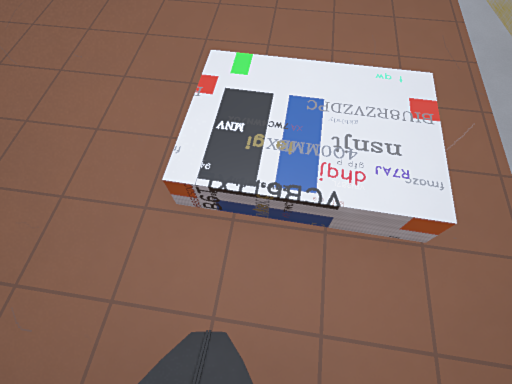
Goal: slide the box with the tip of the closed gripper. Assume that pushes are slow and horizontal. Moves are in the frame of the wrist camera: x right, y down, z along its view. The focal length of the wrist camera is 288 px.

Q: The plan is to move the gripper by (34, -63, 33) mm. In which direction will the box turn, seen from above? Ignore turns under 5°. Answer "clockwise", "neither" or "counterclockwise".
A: neither
